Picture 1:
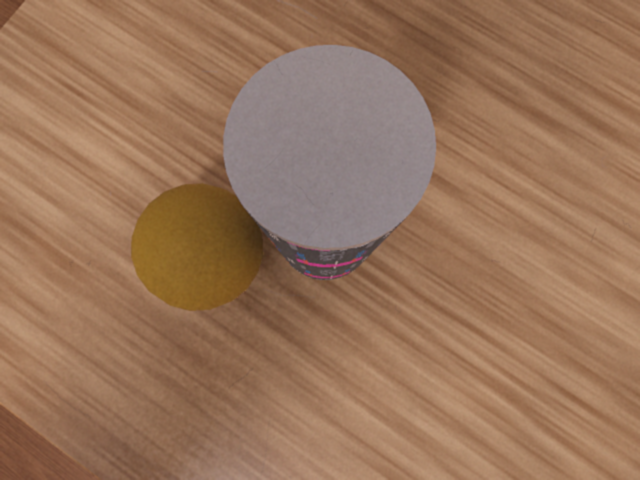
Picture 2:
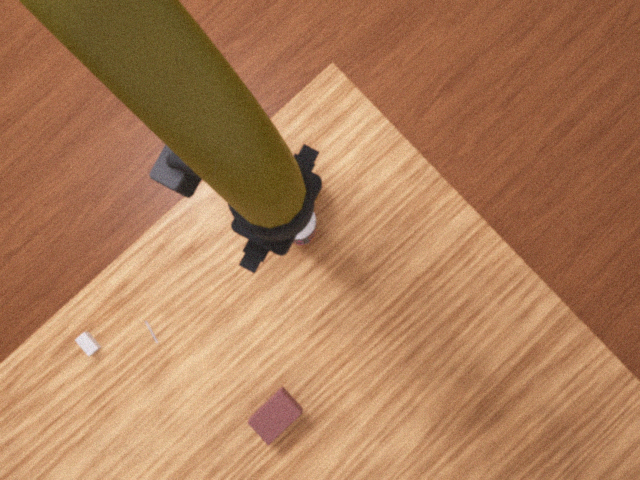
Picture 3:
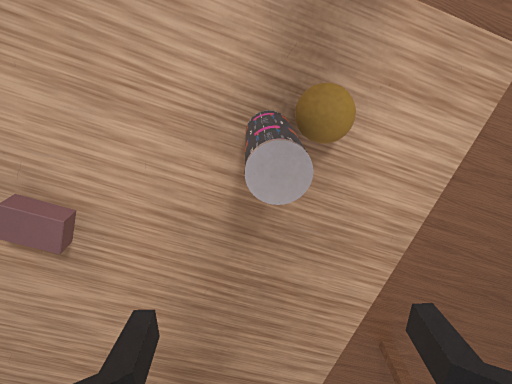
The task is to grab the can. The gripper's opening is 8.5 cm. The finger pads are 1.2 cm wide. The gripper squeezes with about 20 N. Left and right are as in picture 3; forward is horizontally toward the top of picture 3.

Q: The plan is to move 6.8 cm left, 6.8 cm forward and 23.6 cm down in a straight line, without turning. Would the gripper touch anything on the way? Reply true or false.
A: false
